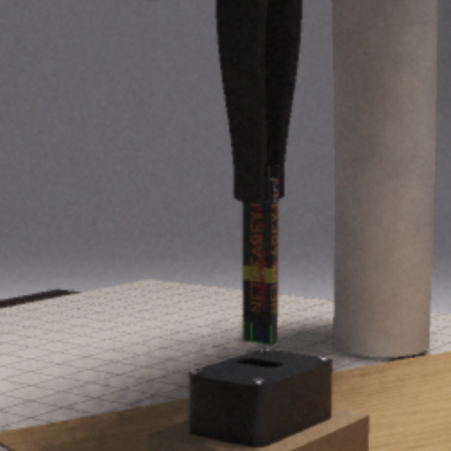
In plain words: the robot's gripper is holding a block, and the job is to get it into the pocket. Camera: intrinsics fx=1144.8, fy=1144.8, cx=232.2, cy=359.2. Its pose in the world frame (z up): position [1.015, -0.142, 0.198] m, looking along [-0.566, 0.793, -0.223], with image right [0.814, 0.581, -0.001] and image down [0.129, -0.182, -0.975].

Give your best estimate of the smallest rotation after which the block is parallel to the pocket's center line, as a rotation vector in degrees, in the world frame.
[0, 0, 0]

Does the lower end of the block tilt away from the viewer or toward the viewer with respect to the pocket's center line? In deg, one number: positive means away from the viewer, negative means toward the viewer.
0

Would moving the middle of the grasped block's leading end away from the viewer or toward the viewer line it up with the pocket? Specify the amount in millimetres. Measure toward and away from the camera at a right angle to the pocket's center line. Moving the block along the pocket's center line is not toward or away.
Unclear from this view: somewhere between 6.0 mm toward and 11.0 mm away. A closer look or another angle would help.

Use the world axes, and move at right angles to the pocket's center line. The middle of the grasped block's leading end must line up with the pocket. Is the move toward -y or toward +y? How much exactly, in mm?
0.0 mm

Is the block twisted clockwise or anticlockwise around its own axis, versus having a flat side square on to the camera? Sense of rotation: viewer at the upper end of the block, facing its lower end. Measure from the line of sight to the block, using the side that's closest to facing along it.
clockwise
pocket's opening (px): [259, 362]
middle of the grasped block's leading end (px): [259, 341]
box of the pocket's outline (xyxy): [233, 357, 285, 368]
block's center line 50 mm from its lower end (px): [260, 244]
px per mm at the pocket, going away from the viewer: 0.4
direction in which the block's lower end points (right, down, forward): [0.00, 0.97, 0.22]
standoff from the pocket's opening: 11.0 mm
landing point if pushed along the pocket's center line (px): [259, 362]
